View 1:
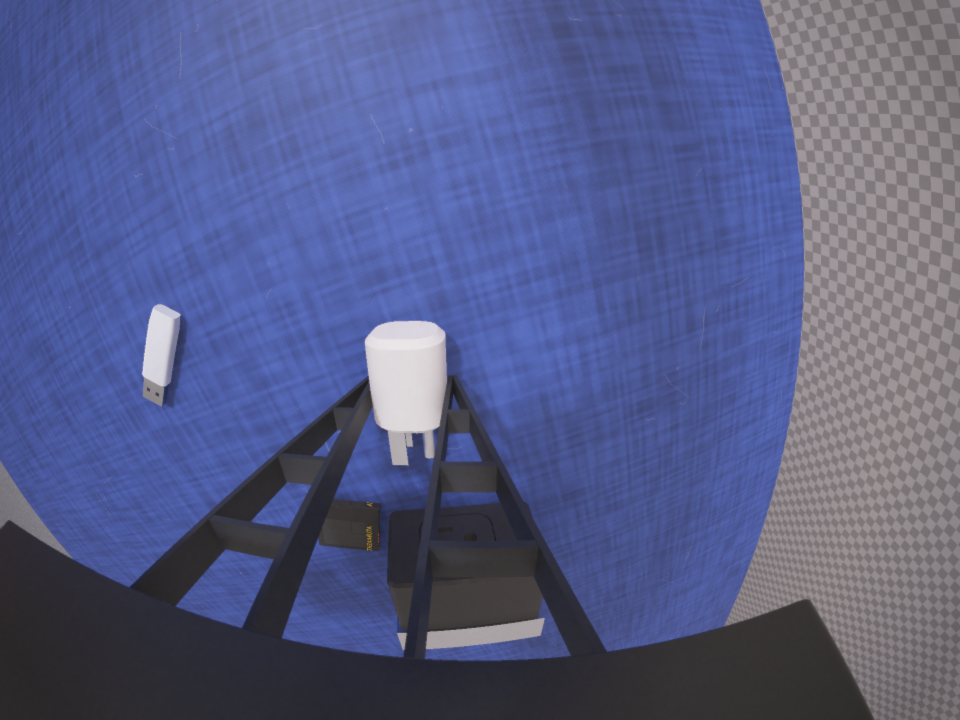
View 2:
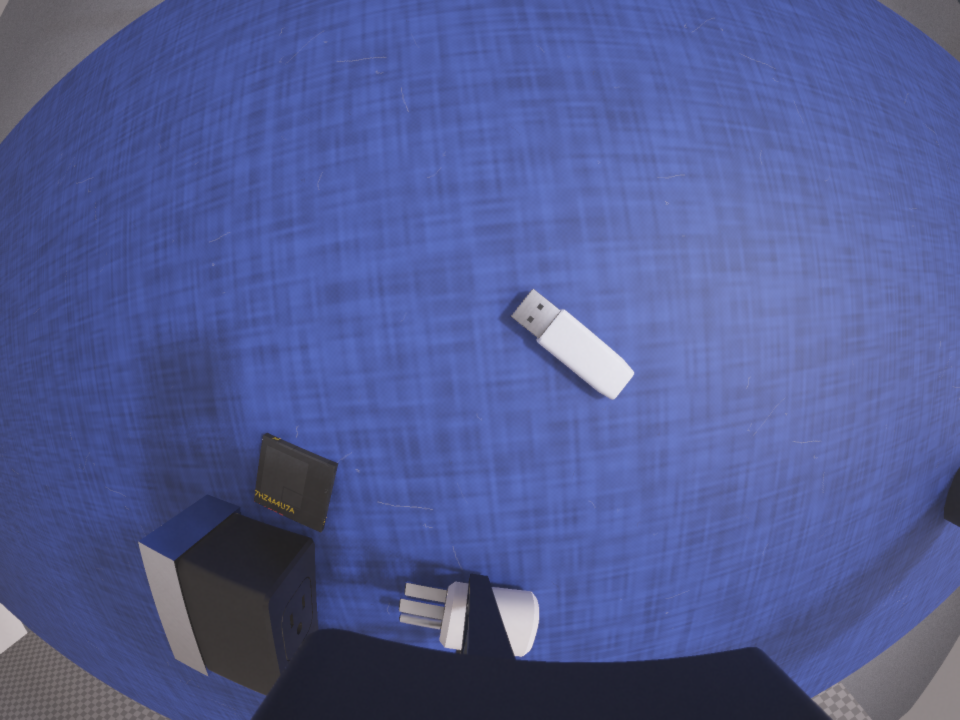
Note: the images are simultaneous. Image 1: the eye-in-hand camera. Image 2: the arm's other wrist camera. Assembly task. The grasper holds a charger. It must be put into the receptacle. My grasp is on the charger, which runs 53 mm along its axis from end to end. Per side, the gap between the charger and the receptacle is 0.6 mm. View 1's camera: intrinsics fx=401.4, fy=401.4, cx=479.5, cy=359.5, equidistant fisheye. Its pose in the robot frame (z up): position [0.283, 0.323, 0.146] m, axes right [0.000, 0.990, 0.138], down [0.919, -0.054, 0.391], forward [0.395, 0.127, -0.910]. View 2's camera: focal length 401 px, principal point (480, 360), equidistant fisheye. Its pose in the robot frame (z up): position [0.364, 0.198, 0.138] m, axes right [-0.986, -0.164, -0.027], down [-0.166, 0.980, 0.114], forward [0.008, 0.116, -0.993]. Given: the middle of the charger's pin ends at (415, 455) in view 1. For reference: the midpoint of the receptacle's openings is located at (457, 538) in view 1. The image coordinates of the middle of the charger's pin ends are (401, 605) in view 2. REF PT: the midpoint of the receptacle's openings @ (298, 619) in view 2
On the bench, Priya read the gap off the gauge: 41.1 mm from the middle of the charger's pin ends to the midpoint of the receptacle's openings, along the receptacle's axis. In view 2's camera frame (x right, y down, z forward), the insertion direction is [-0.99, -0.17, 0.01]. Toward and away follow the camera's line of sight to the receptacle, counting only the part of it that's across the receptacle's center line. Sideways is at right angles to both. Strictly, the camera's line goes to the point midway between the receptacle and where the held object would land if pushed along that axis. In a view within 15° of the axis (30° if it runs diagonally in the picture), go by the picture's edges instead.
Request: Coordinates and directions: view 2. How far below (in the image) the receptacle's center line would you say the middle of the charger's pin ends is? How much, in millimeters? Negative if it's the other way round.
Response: -17.6
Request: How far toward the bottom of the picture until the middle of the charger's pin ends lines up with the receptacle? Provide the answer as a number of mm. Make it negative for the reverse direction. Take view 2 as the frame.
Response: 17.6
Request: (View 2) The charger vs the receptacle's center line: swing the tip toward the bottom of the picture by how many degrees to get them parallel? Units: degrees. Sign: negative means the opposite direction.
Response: 0
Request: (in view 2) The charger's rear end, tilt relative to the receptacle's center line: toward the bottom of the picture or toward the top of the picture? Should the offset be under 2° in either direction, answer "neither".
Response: neither
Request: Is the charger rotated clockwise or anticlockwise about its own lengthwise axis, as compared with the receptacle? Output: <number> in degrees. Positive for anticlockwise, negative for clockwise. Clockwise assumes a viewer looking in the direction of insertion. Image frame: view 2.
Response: -8
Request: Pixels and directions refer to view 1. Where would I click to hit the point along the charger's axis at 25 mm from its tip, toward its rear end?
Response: (410, 401)
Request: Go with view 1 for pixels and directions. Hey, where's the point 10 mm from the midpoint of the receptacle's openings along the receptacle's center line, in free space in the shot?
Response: (456, 523)
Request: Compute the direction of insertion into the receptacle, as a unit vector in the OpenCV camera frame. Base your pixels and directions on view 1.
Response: [0.00, 0.92, 0.40]
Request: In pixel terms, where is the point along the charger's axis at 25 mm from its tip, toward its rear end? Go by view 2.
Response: (462, 616)
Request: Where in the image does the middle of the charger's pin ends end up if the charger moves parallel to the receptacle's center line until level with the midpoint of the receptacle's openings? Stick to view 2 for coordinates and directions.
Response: (305, 580)
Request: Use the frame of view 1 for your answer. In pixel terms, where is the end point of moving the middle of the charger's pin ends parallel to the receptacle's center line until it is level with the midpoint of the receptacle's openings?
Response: (423, 524)
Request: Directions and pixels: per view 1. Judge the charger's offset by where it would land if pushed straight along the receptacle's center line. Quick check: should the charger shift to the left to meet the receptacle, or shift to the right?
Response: It should shift to the right.
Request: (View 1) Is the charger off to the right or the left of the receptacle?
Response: It's off to the left.
